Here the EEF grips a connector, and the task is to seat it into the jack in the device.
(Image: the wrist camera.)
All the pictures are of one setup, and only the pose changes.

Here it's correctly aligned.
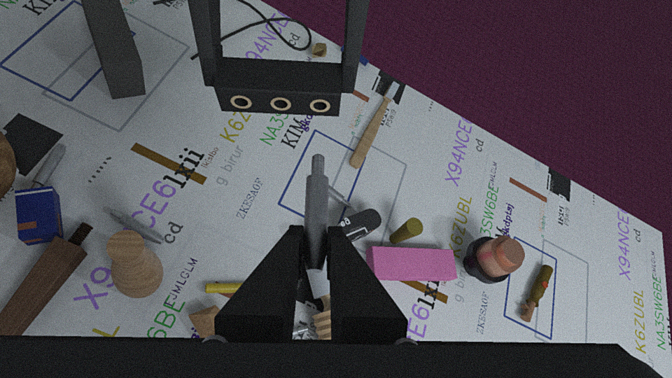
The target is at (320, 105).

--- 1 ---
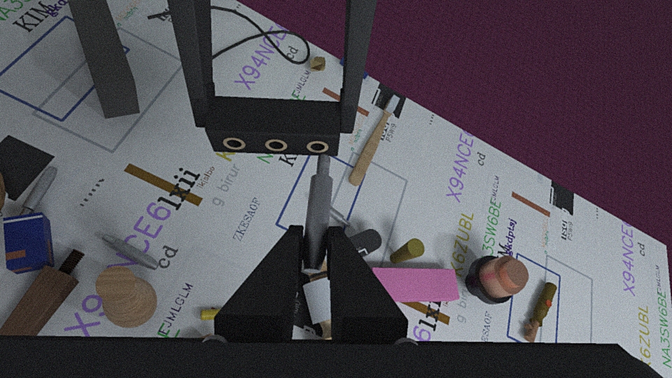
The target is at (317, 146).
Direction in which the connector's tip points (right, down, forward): [0.08, -0.90, 0.43]
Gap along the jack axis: 5 mm

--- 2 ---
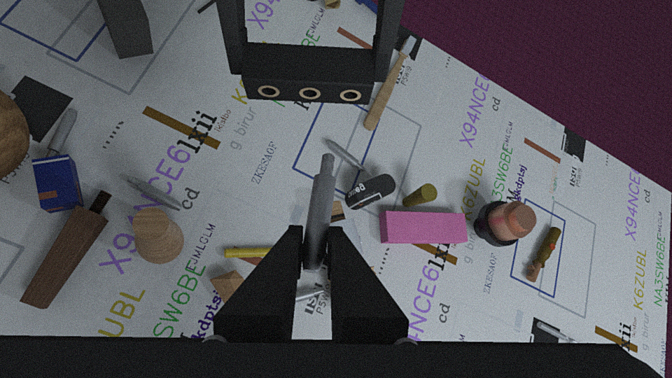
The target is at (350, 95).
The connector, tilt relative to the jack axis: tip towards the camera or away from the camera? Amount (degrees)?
Away, 6°
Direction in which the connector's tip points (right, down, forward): [0.13, -0.91, 0.39]
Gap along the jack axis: 27 mm

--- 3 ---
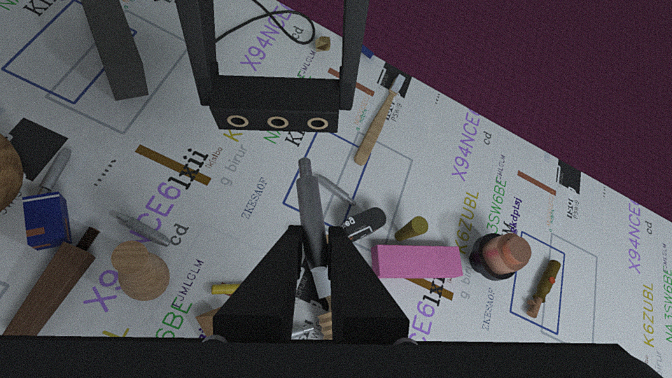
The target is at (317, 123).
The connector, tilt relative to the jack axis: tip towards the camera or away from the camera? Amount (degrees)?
Away, 7°
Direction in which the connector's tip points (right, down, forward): [-0.15, -0.86, 0.48]
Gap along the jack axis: 18 mm

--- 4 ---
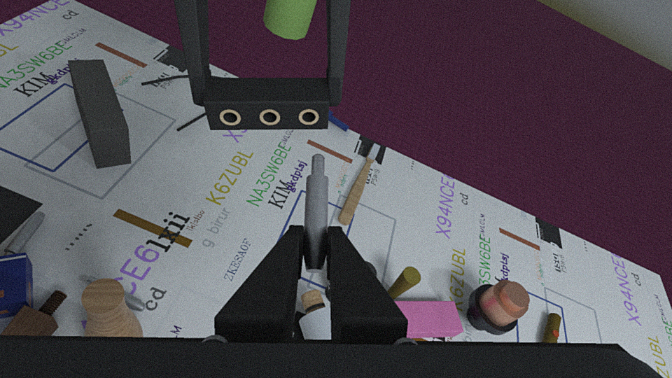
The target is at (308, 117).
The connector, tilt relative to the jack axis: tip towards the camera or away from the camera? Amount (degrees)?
Towards, 13°
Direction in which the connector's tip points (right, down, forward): [0.01, -0.90, 0.43]
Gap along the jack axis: 24 mm
